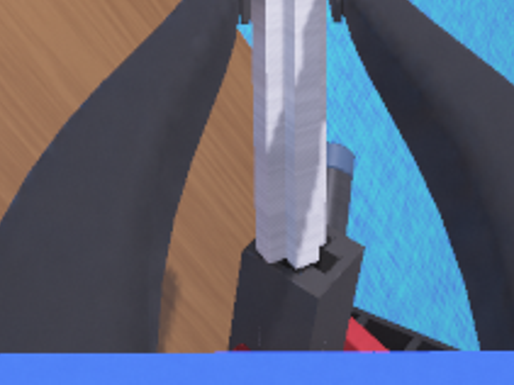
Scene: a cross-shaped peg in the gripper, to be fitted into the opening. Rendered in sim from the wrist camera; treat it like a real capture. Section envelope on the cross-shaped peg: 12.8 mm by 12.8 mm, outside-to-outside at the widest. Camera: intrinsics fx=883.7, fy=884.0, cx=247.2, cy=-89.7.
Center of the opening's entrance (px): (304, 247)
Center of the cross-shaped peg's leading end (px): (290, 249)
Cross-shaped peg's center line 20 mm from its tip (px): (290, 159)
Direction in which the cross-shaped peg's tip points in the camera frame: [0.02, 0.96, 0.27]
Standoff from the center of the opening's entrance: 1.2 mm
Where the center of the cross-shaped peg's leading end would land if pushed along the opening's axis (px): (290, 254)
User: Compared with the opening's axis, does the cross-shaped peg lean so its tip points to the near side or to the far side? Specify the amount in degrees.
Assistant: Near side, 5 degrees
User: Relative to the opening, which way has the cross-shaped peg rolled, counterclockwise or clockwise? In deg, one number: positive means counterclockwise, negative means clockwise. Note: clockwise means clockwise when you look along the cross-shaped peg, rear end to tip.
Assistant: -27
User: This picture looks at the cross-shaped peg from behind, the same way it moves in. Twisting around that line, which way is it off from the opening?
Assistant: Clockwise.
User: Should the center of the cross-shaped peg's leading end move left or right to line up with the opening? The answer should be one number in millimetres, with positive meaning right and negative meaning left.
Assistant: +2.6
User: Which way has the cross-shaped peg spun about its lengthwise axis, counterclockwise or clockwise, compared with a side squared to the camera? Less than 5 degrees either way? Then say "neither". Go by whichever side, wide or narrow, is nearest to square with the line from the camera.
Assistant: Counterclockwise
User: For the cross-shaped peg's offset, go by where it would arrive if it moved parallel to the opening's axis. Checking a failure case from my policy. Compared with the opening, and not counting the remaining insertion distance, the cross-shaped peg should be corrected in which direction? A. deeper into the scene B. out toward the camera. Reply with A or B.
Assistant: A
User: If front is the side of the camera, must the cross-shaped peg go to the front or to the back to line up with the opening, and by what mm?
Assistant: To the back, 2.8 mm.
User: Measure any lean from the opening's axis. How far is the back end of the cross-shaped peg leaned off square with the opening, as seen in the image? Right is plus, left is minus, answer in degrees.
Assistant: -9°
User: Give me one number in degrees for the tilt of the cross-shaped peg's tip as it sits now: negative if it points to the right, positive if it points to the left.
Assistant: -9°
